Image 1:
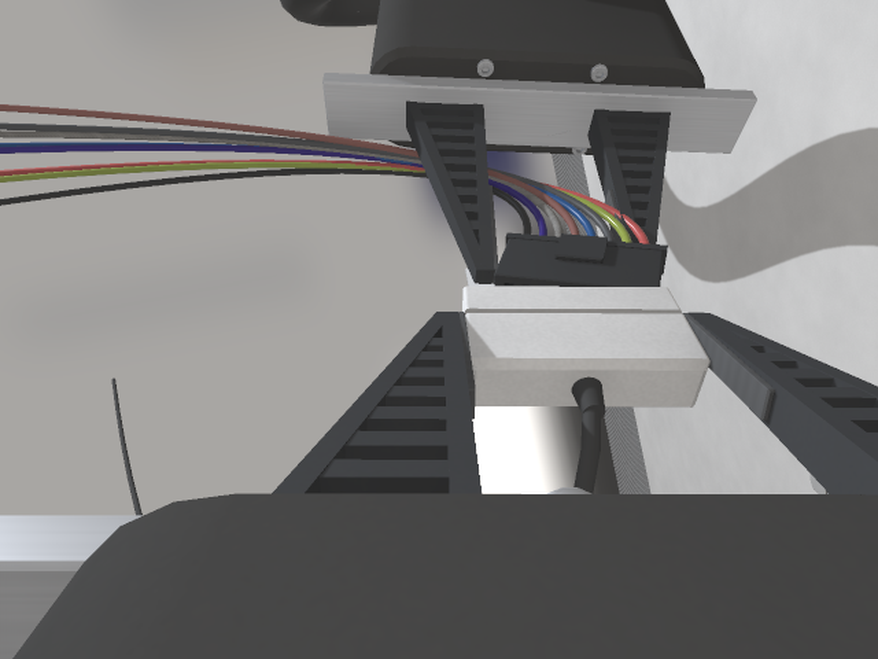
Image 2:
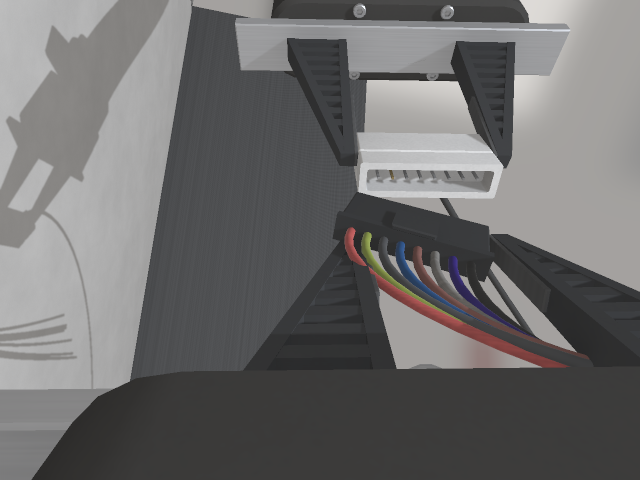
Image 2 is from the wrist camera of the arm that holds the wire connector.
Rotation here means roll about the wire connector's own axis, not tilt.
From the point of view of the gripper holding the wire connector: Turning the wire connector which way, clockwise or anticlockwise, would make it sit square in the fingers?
Anticlockwise

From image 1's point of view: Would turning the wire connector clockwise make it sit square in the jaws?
Yes

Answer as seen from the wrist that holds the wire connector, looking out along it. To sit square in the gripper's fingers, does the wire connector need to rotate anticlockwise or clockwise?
Anticlockwise

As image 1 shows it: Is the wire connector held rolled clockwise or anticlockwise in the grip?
Anticlockwise
